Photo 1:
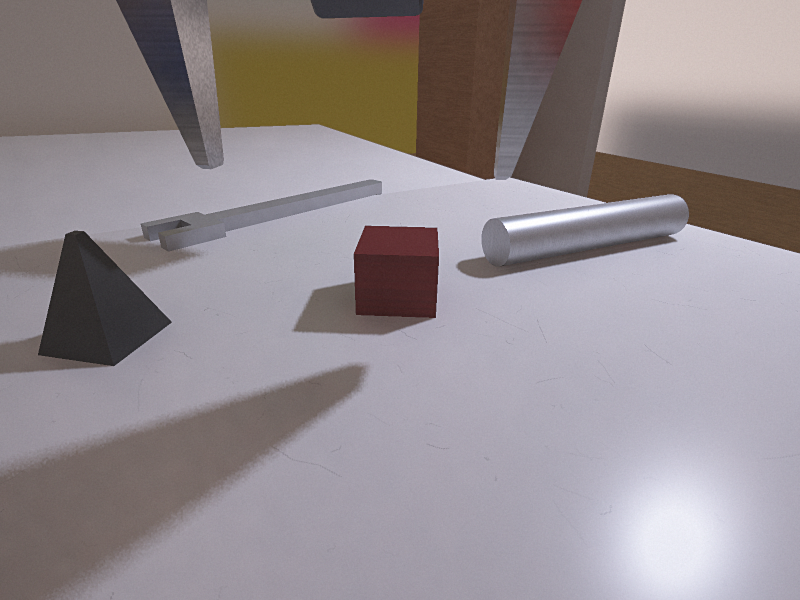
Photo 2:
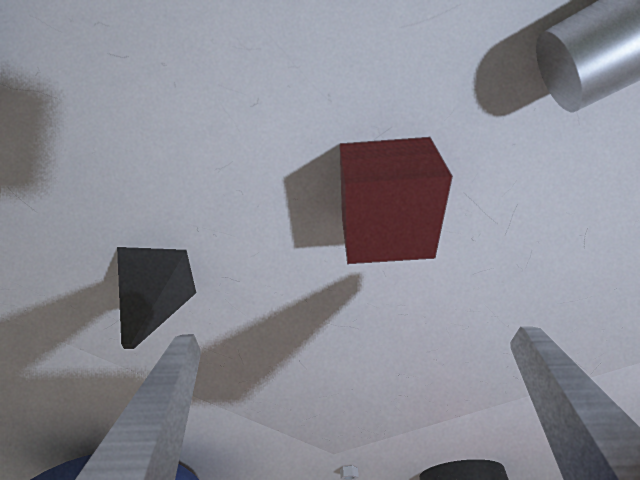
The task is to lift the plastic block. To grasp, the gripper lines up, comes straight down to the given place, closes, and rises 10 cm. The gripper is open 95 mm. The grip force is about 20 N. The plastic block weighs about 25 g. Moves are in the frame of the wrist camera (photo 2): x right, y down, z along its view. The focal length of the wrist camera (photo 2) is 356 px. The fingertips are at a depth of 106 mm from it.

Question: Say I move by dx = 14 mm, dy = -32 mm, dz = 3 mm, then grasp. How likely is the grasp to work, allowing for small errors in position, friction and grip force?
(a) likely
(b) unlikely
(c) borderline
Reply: b
